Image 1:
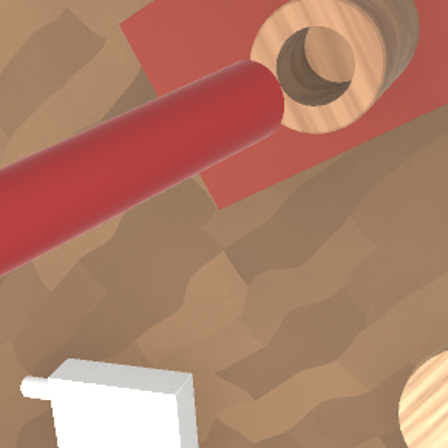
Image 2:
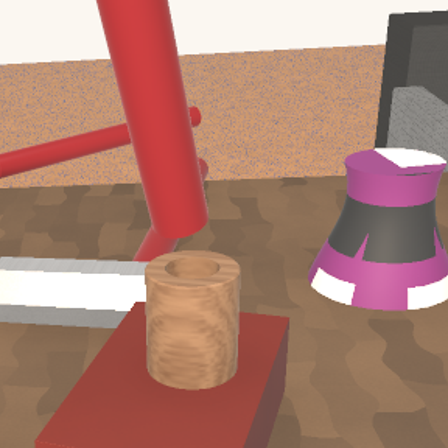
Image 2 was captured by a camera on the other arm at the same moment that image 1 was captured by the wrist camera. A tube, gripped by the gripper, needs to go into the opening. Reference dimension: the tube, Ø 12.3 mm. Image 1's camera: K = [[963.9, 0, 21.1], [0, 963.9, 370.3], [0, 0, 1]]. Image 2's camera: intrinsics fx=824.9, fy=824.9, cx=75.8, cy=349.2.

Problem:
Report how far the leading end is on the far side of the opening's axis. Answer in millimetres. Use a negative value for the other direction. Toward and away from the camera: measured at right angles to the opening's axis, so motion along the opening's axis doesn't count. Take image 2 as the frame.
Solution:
-5.7

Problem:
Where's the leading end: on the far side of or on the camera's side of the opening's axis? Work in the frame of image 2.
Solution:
Camera's side

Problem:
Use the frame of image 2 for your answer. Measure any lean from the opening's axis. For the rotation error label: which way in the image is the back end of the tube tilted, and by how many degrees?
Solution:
Left, 10°

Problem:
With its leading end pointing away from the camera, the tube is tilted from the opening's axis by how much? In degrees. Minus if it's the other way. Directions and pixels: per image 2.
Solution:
16

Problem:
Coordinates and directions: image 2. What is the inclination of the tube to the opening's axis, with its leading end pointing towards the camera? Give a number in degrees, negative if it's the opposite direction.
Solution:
-16

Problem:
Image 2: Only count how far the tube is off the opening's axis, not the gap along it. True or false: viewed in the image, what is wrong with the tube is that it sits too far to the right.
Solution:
False

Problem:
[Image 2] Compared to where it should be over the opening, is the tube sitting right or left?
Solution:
left
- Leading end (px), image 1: (250, 100)
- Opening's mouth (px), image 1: (314, 66)
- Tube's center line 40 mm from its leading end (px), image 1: (64, 190)
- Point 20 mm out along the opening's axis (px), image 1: (276, 98)
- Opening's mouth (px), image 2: (192, 267)
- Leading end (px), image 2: (180, 220)
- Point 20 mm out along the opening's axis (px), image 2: (192, 183)
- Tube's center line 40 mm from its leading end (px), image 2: (142, 47)
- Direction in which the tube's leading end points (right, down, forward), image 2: [0.26, 0.69, 0.67]
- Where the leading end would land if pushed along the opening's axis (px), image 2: (180, 277)
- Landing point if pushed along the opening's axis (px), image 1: (277, 79)

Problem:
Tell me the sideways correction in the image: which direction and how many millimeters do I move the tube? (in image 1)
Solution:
Right, 5.7 mm

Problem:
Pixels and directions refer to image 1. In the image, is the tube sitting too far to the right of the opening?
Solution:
No
